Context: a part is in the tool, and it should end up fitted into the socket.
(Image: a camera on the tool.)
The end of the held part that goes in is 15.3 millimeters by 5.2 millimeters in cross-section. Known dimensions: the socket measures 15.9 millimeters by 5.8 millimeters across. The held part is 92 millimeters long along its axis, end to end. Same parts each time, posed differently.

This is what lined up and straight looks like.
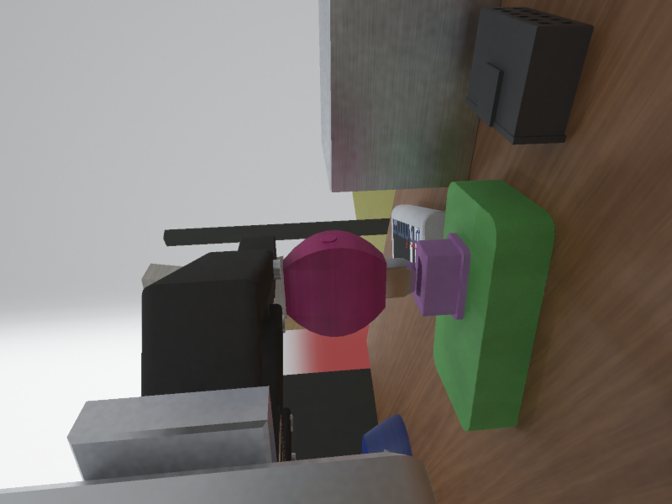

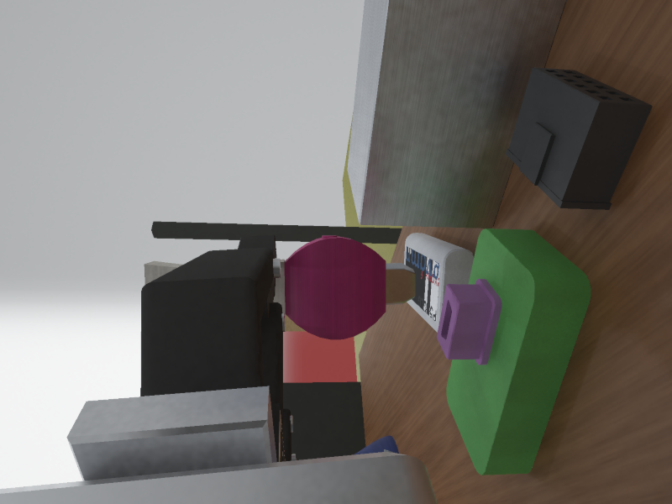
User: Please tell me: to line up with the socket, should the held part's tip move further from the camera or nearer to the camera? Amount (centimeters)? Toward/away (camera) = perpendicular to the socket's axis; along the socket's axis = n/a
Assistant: Further, 0.1 cm
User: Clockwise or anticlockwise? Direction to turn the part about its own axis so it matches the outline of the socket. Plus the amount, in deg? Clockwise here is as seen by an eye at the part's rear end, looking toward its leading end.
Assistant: Clockwise, 21°
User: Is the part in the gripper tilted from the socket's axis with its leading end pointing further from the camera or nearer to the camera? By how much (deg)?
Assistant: Nearer, 1°
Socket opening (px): [446, 321]
